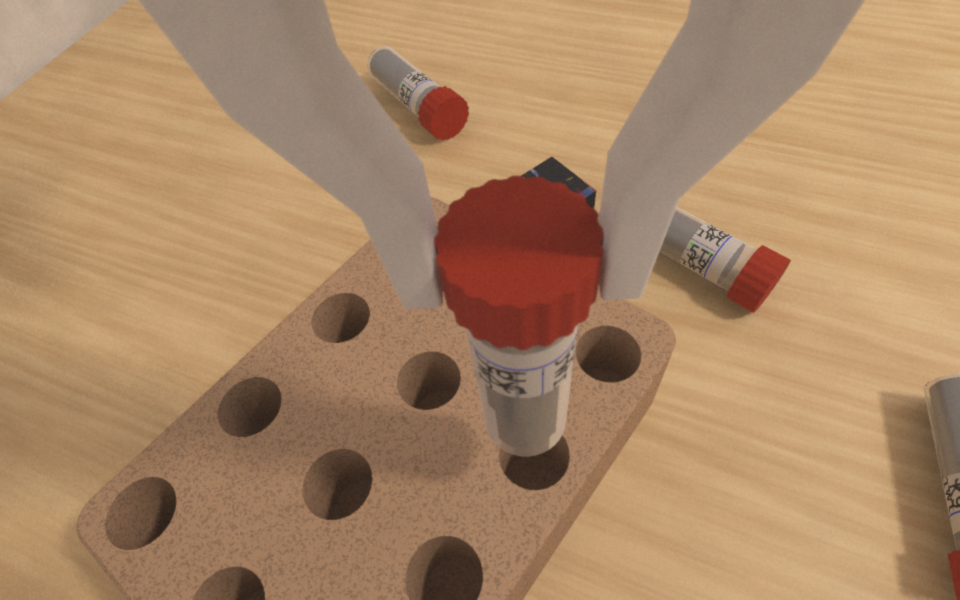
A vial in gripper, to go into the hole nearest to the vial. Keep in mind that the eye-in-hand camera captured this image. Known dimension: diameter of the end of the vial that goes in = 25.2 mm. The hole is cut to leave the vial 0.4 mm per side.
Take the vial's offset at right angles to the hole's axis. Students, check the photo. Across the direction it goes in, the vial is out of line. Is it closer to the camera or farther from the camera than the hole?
Closer

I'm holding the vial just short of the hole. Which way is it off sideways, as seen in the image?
Left.
